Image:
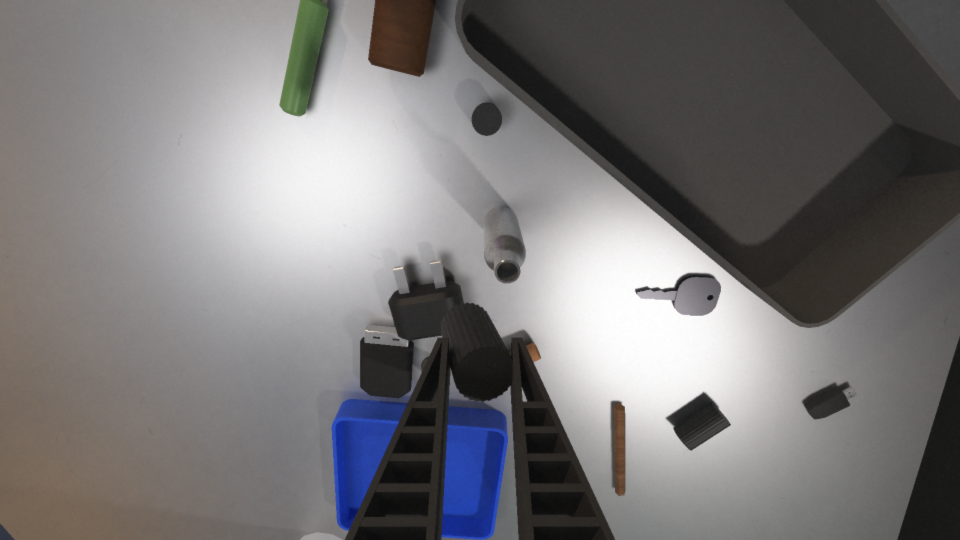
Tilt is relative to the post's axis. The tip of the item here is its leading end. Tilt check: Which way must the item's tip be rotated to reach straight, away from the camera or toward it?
The tip must be rotated 4° toward the camera.
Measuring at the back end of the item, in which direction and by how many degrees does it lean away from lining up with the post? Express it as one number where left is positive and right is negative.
-12°
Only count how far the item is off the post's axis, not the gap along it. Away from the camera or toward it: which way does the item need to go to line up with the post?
toward
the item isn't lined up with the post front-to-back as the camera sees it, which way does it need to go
forward, toward the camera
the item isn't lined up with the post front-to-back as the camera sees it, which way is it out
back, away from the camera
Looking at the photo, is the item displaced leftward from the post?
Yes
